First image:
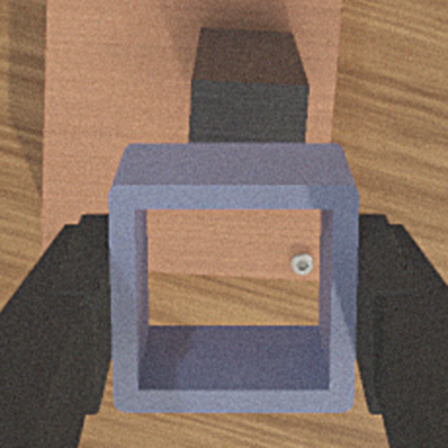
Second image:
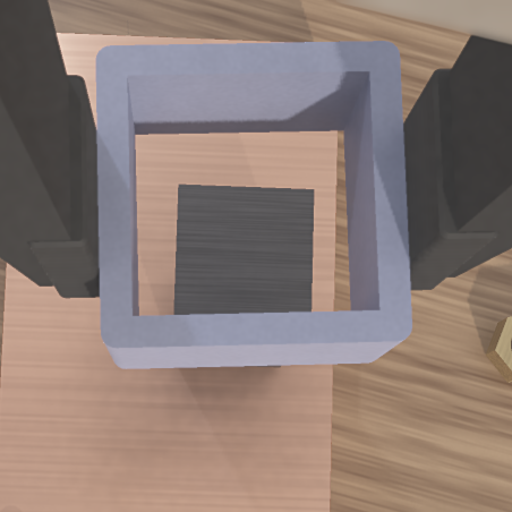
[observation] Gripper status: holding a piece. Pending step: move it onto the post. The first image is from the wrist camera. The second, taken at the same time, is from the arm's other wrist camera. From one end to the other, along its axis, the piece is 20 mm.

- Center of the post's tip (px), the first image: (246,139)
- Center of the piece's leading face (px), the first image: (233,246)
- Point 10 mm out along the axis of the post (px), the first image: (247,154)
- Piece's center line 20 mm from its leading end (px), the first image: (233,300)
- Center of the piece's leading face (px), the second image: (242,235)
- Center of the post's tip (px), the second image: (244,253)
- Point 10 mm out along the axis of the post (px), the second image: (248,238)
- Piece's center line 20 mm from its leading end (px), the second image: (252,192)
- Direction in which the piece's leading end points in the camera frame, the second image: [-0.02, 0.09, 1.00]
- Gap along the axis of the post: 38.8 mm
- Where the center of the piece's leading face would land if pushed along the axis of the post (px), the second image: (230,292)
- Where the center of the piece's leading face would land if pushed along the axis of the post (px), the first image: (233,171)
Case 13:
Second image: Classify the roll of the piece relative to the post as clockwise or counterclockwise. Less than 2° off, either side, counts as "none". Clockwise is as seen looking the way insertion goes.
Counterclockwise
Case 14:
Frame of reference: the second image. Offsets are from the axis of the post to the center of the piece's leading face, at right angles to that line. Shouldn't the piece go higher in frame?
Yes
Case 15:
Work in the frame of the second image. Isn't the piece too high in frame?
No
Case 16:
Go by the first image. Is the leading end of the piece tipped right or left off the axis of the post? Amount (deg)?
0°
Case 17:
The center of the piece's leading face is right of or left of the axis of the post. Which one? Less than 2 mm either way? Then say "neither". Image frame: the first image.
Left
